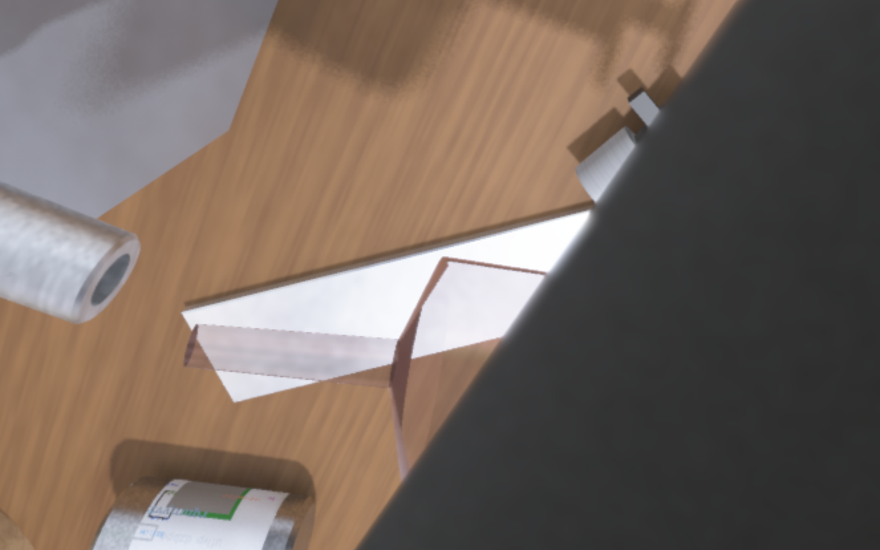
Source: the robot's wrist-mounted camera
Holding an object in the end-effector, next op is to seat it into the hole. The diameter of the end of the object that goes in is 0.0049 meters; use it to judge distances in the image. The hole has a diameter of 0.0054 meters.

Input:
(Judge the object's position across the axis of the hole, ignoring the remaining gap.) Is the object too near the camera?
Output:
Yes

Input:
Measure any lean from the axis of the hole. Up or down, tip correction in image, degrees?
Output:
Up 15°

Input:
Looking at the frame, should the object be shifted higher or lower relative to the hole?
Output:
Higher

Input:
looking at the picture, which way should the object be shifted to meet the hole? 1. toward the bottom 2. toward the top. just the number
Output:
2
